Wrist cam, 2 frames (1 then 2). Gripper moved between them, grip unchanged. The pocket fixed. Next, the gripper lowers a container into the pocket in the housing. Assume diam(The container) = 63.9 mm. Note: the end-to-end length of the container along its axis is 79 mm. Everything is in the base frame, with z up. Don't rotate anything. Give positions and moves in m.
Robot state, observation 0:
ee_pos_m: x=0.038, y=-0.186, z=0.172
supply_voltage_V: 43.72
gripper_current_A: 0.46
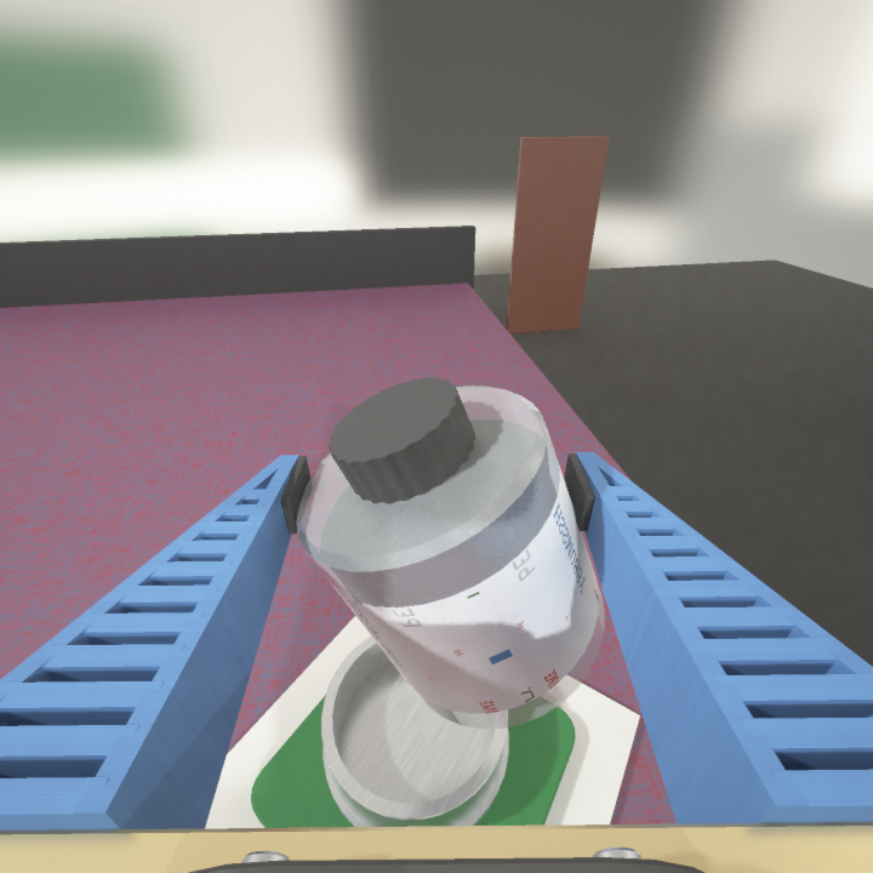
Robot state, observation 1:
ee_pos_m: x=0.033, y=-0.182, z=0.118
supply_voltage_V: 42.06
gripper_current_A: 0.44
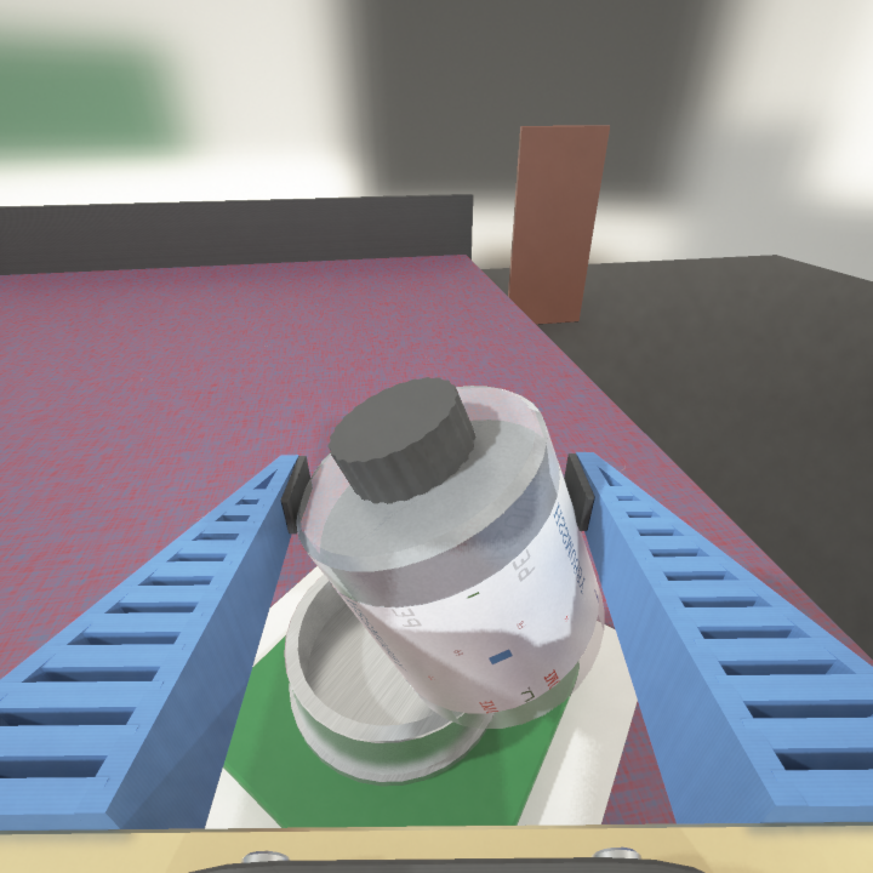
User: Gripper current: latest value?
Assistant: 0.44 A

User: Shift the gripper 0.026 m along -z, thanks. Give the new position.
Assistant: x=0.033, y=-0.182, z=0.092
